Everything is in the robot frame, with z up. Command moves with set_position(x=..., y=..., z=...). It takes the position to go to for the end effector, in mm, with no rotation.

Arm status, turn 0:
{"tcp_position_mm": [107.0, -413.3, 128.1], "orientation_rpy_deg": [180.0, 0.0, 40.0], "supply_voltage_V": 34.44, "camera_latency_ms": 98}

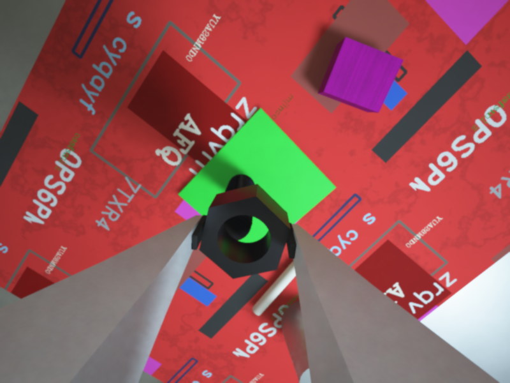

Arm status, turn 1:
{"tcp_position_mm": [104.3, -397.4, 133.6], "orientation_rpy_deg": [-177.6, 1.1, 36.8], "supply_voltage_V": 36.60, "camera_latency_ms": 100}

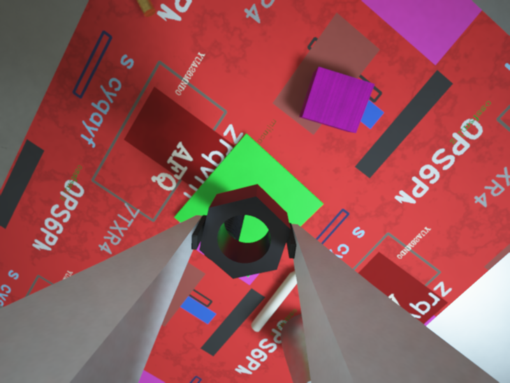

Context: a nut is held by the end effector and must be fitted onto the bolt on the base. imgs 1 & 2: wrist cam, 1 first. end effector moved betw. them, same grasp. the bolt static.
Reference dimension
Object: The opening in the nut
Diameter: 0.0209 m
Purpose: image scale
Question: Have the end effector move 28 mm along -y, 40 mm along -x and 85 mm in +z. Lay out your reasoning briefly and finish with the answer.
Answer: Now at [104.3, -397.4, 133.6]
Move by [-40.0, -28.0, 85.0]
x: 104.3 - 40.0 = 64.3
y: -397.4 - 28.0 = -425.4
z: 133.6 + 85.0 = 218.6
=> set_position(x=64.3, y=-425.4, z=218.6)
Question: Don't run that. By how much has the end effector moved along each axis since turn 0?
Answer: [-2.7, 15.9, 5.5]
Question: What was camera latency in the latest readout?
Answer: 100 ms
